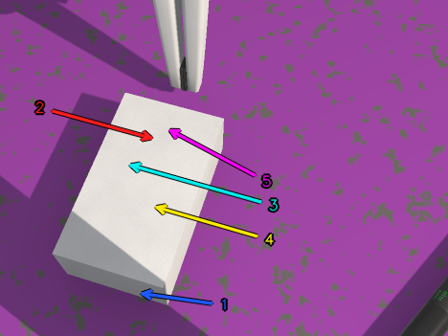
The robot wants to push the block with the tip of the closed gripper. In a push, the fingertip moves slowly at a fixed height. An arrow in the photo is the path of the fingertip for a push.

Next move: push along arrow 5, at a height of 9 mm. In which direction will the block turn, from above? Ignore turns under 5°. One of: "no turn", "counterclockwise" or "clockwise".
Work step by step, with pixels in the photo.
The push goes from (254, 175) to (170, 130).
In the photo, it goes mostly left.
The center of mass is at (145, 195). Projected to the push's height, it's at (147, 201).
The push's line passes above the center of mass.
Pushing left, above the center of mass, turns it counterclockwise.
Answer: counterclockwise
